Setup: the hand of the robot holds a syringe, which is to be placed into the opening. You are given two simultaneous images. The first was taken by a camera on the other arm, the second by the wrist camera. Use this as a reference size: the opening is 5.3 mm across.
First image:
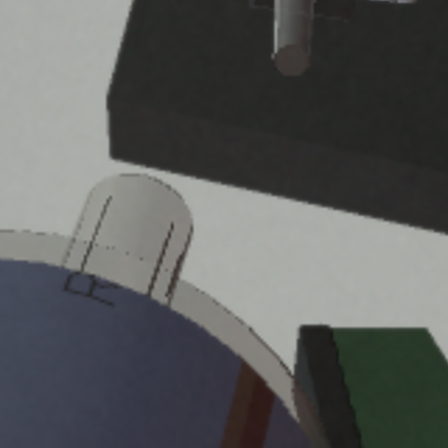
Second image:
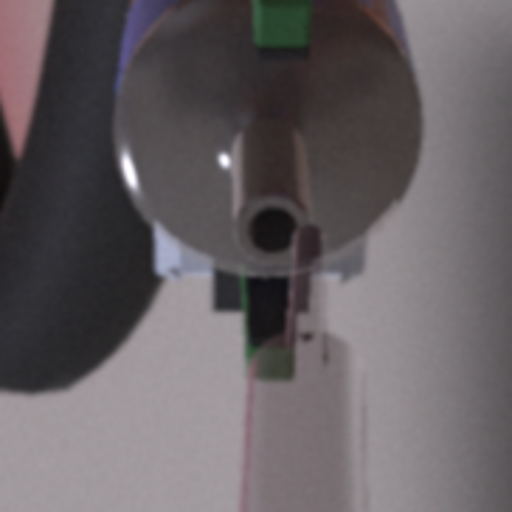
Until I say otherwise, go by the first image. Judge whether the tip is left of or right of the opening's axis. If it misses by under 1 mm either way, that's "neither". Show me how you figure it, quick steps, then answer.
Tip at (291, 60), opening at (138, 217)
Gap along the axis ≈ 20.9 mm
Pushed straight in, it lands at (251, 203)
Its miss has a component of 103.1 px right
Scale that way ≈ 13.95 px/mm
Offset = 103.1 / 13.95 = 7.4 mm
=> Right
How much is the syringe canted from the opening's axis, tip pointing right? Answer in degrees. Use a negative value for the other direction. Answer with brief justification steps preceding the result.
Tip at (291, 60)
10 mm back along its center line: (294, 5)
If it were straight, that would be at (307, 2)
The difference has a component of 11.4 px left
At about 12.04 px/mm, that's 11.4 / 12.04 = 0.9 mm
Its tail end leans asin(0.9 / 10) = 5° that way, so its tip points right
=> 5
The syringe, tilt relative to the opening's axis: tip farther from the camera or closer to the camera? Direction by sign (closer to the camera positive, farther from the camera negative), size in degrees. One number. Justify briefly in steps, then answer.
Tip at (291, 60)
10 mm back along its center line: (294, 5)
If it were straight, that would be at (307, 2)
The difference has a component of 6.5 px farther from the camera
At about 10.43 px/mm, that's 6.5 / 10.43 = 0.6 mm
Its tail end leans asin(0.6 / 10) = 3° that way, so its tip points closer to the camera
=> 3
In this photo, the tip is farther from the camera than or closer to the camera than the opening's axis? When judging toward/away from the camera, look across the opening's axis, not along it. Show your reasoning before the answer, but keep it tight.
The first image: tip at (291, 60), opening at (138, 217)
The second image: tip at (309, 238), opening at (272, 230)
Let g be the gap along the axis, d the offset away from the first image's camera, and s the offset to the right in the first image
s ≈ 7.4 mm
In the first image it looks 16.0 mm out along the axis: 0.59 g - 0.81 d + 0.03 s = 16.0
In the second image it looks 3.4 mm across the axis (right is positive): -0.99 d - 0.12 s = 3.4
Solving: g = 20.8 mm, d = -4.3 mm
=> Closer
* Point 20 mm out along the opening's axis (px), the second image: (277, 312)
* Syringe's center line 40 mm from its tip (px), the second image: (303, 490)
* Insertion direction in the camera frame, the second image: [0.02, -0.52, 0.85]
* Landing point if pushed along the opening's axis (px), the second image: (302, 156)
